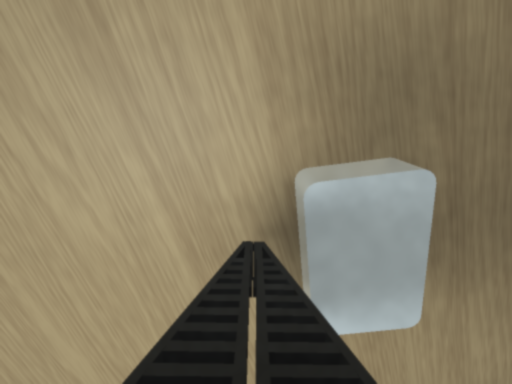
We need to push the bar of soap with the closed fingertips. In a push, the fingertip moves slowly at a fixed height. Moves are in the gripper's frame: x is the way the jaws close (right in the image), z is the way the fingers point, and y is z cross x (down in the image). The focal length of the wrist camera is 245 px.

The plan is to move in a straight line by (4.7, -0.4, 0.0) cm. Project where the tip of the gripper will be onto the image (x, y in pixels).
(340, 240)

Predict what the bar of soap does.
It slides, and turns clockwise by about 15° (seen from above).

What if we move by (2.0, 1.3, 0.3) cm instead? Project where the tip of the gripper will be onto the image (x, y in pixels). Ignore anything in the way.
(287, 262)

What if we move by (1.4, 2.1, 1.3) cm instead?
(275, 264)

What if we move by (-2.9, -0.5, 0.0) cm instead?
(198, 235)

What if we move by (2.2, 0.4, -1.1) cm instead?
(296, 265)
